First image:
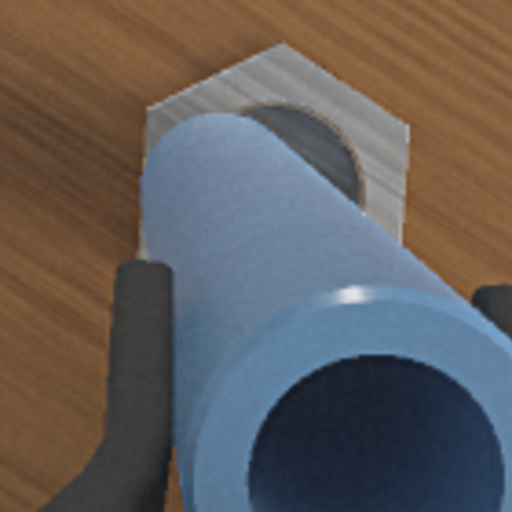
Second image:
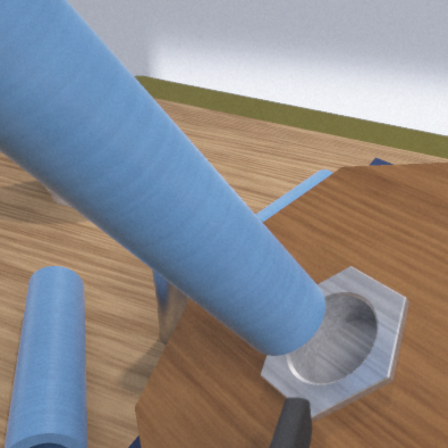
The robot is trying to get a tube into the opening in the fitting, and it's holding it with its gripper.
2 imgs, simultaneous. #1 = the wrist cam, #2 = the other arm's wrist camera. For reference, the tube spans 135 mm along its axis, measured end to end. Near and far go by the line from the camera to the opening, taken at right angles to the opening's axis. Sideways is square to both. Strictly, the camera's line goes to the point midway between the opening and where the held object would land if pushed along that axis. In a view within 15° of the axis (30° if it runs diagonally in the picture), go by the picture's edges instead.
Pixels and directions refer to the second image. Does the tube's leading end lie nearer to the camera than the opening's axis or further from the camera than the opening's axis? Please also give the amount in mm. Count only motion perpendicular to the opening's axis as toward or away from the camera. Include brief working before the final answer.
Tip at (285, 315), opening at (331, 336)
Gap along the axis ≈ 10.7 mm
Pushed straight in, it lands at (306, 334)
Its miss has a component of 20.0 px further from the camera
Scale that way ≈ 2.57 px/mm
Offset = 20.0 / 2.57 = 7.8 mm
=> Further, 7.8 mm
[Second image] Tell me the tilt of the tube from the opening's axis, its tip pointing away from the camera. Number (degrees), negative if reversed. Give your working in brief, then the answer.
If it were straight, the tube would be seen about 47° from end-on
It's seen about 44° from end-on
Its tail end leans 47 - 44 = 3° nearer to the camera, so its tip points further from the camera
=> 3
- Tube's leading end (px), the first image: (219, 191)
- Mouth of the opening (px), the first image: (272, 193)
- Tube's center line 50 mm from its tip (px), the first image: (249, 247)
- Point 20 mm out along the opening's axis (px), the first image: (279, 210)
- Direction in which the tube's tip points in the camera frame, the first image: [0.00, -0.06, 1.00]
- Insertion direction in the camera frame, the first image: [0.06, -0.05, 1.00]
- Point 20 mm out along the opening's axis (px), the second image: (291, 300)
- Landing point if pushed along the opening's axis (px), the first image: (218, 183)
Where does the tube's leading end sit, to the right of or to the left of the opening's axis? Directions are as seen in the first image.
Left
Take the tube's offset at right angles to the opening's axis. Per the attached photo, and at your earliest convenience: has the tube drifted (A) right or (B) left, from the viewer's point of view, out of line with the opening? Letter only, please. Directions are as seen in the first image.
B
